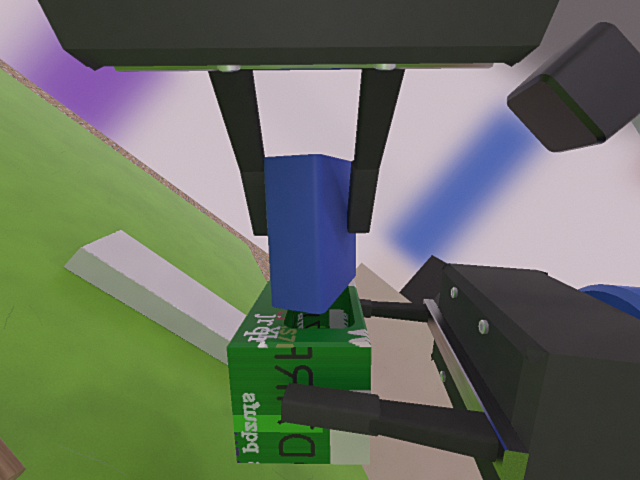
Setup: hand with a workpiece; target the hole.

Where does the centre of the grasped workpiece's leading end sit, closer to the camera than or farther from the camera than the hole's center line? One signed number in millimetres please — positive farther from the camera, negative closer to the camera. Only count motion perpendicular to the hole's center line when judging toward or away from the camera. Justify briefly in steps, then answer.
Leading end at (319, 288), hole at (320, 299)
Gap along the axis ≈ 6.4 mm
Pushed straight in, it lands at (319, 301)
Its miss has a component of 2.2 px closer to the camera
Scale that way ≈ 0.87 px/mm
Offset = 2.2 / 0.87 = 2.5 mm
Final answer: -2.5
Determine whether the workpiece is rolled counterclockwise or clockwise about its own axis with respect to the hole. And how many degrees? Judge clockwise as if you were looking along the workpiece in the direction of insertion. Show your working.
Across its leading end, its midline runs from (296, 285) to (343, 291)
Matched to the hole, that would run from (294, 288) to (344, 288)
So it's rolled about 20° clockwise
Final answer: 20 degrees clockwise
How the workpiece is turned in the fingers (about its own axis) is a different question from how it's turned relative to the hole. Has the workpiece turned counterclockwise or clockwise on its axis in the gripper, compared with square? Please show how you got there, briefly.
Across its leading end, its midline runs from (296, 285) to (343, 291)
Square in the fingers, that would run from (294, 289) to (344, 287)
So it's rolled about 23° clockwise
Final answer: clockwise
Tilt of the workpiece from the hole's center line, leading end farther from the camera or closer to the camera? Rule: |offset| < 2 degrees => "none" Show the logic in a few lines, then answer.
If it were straight, the workpiece would be seen about 70° from end-on
It's seen about 70° from end-on
Its tail end leans 70 - 70 = 0°
Final answer: none
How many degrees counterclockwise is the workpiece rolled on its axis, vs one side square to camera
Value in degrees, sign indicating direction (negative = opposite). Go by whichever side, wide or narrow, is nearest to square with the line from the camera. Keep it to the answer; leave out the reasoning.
-22
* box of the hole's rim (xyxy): [281, 279, 356, 328]
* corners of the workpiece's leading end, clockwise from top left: (268, 306), (316, 270), (357, 274), (323, 315)
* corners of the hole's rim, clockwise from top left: (297, 280), (347, 279), (356, 328), (281, 328)
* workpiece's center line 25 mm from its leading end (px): (318, 233)
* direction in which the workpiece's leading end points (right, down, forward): [0.02, 0.98, 0.19]
